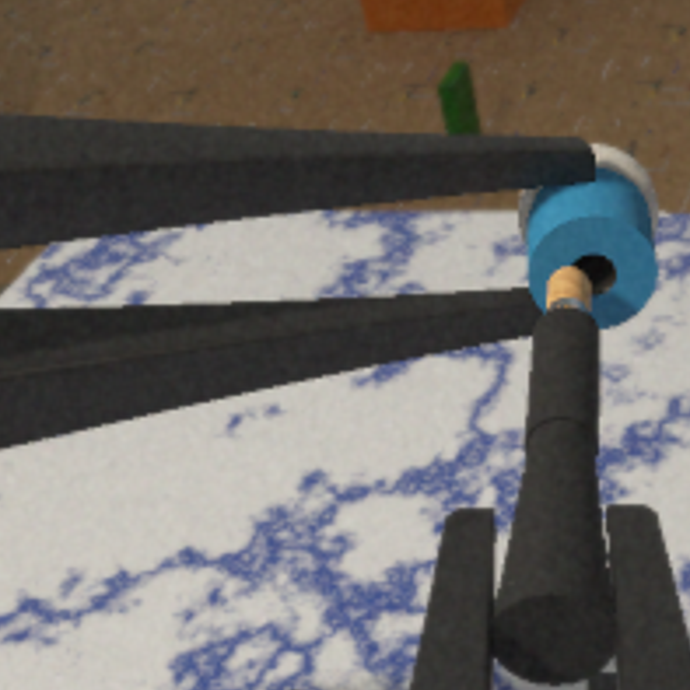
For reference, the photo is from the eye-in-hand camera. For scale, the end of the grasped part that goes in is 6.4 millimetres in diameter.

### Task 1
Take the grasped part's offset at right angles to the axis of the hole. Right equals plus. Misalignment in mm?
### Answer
-4 mm
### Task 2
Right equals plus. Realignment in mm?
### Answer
4 mm
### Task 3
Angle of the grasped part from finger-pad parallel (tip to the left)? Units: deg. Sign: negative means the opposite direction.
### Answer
-2.8
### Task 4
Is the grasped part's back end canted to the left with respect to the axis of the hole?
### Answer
yes
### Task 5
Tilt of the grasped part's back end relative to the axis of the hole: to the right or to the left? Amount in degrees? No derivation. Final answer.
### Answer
2.8° left
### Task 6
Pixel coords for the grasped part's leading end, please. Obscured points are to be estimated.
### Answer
[569, 280]
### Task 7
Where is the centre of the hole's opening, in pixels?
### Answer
[592, 275]
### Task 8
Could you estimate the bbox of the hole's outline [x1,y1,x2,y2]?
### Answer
[571, 256, 614, 293]
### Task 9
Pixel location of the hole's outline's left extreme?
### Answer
[571, 276]
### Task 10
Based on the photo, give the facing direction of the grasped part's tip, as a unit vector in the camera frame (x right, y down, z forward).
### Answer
[0.05, -0.63, 0.77]
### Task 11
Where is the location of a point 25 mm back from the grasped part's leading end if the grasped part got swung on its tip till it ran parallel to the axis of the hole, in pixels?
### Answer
[573, 370]
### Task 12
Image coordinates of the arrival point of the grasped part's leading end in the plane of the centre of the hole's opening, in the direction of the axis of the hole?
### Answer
[568, 272]
